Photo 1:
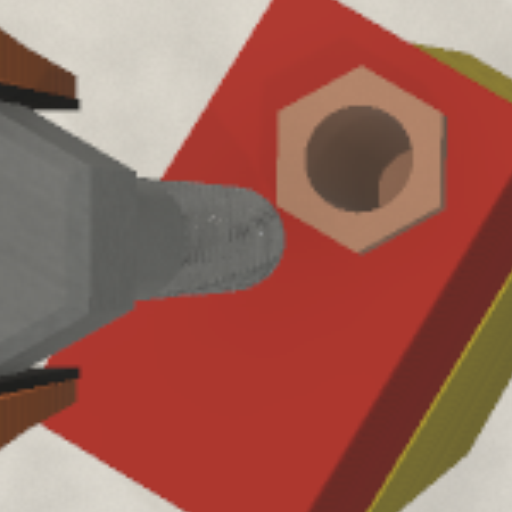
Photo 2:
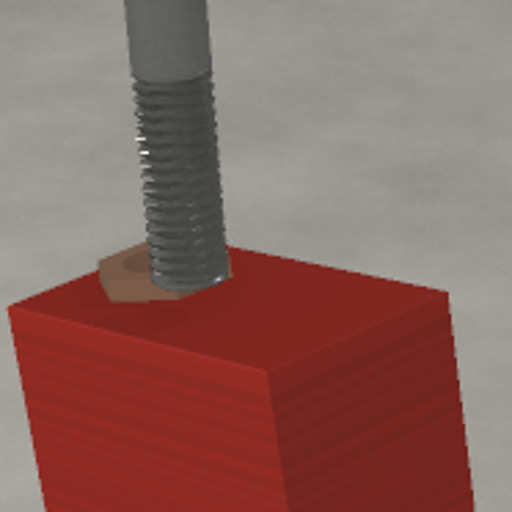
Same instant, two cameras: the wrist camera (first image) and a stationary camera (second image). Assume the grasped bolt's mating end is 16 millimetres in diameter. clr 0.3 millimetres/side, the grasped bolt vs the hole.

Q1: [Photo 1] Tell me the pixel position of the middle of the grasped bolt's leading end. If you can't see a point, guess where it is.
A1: [235, 238]
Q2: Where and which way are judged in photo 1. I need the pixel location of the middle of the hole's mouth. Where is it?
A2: [359, 158]
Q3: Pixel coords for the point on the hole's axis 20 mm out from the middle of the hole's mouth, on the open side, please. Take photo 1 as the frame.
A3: [325, 140]
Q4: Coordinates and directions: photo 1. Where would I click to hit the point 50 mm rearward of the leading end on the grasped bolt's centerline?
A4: [101, 238]
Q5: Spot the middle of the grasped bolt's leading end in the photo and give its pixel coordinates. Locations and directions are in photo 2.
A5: [190, 278]
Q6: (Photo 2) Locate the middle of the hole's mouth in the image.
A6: [162, 258]
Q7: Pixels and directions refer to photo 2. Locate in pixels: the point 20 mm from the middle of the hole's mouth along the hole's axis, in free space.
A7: [146, 164]
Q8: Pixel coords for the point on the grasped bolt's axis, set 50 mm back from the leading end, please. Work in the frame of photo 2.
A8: [167, 29]
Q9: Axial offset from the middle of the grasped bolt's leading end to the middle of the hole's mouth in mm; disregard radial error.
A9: 1.9 mm
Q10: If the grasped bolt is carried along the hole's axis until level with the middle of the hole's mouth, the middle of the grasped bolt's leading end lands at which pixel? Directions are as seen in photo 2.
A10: [191, 287]
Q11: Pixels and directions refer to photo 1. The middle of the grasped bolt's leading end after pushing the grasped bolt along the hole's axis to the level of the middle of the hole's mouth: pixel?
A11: [239, 239]
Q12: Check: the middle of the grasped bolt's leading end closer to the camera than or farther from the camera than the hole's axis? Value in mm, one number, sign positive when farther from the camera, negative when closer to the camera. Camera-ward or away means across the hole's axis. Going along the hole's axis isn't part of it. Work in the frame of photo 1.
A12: +12.8
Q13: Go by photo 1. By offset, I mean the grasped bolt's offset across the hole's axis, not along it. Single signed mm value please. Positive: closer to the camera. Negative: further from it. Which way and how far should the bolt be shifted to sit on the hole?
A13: 12.8
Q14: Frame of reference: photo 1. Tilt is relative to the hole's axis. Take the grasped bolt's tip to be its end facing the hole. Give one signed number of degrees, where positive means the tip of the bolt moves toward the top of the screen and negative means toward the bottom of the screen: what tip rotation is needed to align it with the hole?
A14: -4
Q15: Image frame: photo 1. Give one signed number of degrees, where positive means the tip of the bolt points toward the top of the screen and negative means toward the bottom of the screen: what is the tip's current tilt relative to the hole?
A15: 4
